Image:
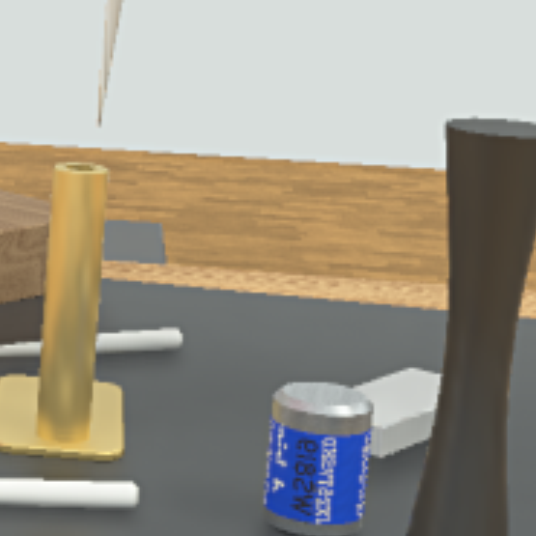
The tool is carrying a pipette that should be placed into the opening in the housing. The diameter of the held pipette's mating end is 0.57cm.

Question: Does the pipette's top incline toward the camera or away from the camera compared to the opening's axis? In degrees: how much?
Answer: Hard to tell from this view: somewhere between 32° toward and 2° toward. I'd look again from closer, or from another side.
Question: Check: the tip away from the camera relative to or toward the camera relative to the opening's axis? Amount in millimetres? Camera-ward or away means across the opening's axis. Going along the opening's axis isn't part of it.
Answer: Unclear from this view: somewhere between 3.0 mm toward and 16.0 mm away. I'd look again from closer, or from another side.
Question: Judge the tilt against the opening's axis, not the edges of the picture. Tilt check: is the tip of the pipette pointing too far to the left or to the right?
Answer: left
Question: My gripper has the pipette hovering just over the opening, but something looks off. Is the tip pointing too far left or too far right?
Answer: Too far left.
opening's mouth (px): [80, 167]
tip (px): [97, 127]
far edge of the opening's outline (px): [81, 164]
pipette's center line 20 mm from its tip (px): [107, 57]
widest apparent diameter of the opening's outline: 31 px
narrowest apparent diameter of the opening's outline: 6 px
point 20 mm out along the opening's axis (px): [85, 96]
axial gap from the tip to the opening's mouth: 11.6 mm
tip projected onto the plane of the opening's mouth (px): [94, 168]
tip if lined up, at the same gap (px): [83, 126]
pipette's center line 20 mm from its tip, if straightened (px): [102, 55]
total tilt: 8°
